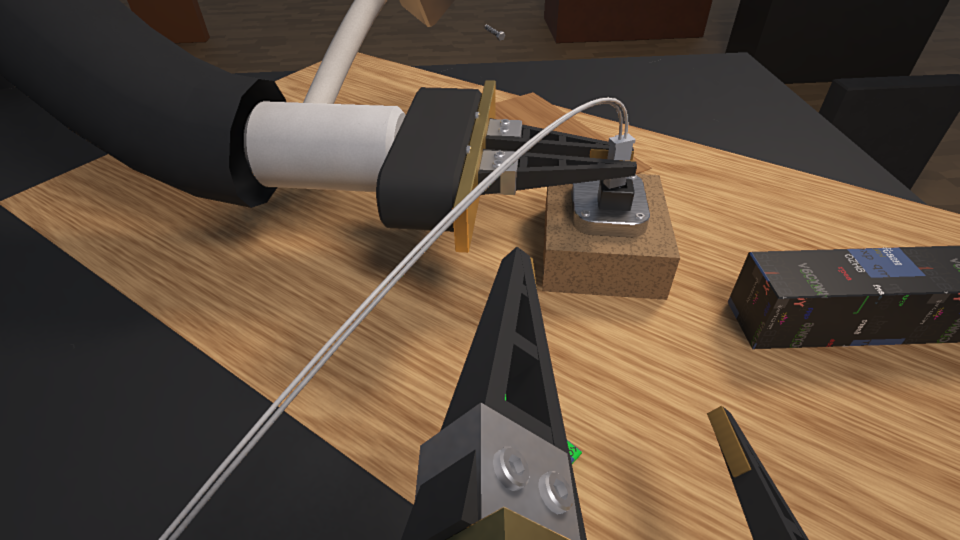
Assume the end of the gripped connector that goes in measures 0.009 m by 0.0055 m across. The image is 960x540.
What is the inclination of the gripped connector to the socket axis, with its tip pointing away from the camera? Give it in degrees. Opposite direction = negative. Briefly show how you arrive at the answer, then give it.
If it were straight, the gripped connector would be seen about 58° from end-on
It's seen about 58° from end-on
Its top leans 58 - 58 = 0°
So: 0
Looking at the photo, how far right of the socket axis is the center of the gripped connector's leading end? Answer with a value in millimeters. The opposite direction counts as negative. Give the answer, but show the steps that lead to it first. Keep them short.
Tip at (614, 184), socket at (617, 184)
Gap along the axis ≈ 0.2 mm
Pushed straight in, it lands at (614, 184)
Its miss has a component of 3.1 px left
Scale that way ≈ 2.07 px/mm
Offset = 3.1 / 2.07 = 1.5 mm
So: -1.5
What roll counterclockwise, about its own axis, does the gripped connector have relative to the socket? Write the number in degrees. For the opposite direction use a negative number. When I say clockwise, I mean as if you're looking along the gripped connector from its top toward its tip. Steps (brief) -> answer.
Across its tip, its midline runs from (606, 186) to (622, 182)
Matched to the socket, that would run from (604, 184) to (623, 184)
So it's rolled about 27° counterclockwise
So: 27
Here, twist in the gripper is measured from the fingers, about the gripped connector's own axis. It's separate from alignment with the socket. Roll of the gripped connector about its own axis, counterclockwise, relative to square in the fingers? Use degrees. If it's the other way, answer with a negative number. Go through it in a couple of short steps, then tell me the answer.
Across its tip, its midline runs from (606, 186) to (622, 182)
Square in the fingers, that would run from (604, 184) to (623, 184)
So it's rolled about 27° counterclockwise
So: 27
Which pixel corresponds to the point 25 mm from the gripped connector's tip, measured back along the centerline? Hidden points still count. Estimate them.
(622, 138)
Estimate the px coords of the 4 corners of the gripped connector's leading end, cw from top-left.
(603, 183), (619, 179), (625, 185), (609, 189)
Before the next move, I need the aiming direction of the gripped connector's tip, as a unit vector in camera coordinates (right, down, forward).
[0.02, 0.74, 0.67]
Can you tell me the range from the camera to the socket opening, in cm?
27.6 cm
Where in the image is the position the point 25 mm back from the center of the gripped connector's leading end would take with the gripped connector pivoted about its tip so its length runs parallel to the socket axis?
(622, 138)
